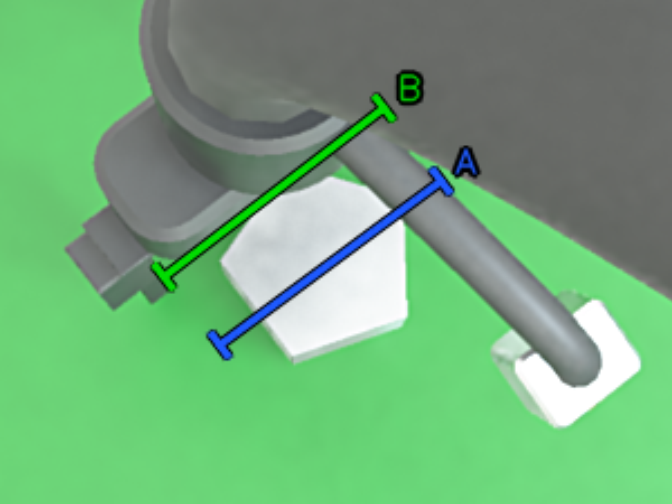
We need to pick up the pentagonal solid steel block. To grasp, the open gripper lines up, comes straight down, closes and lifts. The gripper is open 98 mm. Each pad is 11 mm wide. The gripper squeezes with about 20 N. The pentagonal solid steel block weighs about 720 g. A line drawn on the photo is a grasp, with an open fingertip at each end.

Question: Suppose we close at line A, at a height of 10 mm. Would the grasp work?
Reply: Yes.
